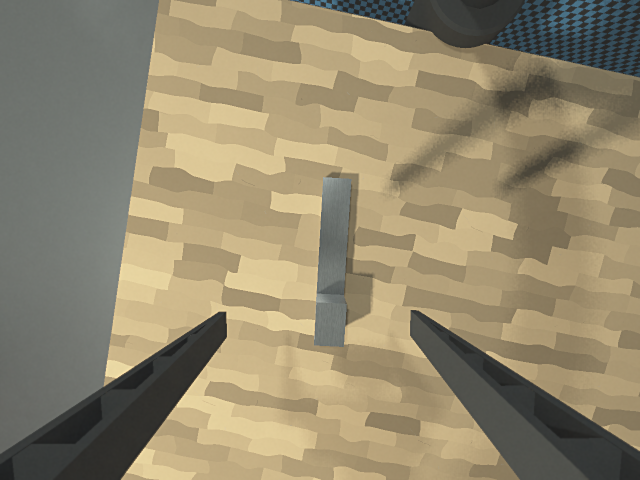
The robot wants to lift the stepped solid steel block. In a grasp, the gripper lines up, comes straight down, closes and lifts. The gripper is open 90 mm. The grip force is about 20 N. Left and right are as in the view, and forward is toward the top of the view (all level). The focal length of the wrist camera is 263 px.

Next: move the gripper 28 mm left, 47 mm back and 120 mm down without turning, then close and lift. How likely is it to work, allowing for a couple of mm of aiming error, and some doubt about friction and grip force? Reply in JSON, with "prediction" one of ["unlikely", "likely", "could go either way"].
{"prediction": "unlikely"}

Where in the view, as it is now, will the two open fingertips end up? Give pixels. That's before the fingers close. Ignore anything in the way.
(242, 322) and (336, 321)

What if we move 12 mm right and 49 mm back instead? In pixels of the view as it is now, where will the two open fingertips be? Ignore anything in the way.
(254, 419) and (431, 417)

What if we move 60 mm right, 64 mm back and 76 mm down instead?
(337, 364) and (449, 363)

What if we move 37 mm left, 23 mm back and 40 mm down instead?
(191, 334) and (330, 332)

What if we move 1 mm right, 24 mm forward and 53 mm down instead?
(254, 259) and (385, 258)

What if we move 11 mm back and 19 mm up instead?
(211, 367) and (426, 365)

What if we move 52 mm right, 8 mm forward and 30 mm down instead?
(329, 290) and (478, 289)

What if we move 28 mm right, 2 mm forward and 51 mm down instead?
(293, 291) and (424, 290)
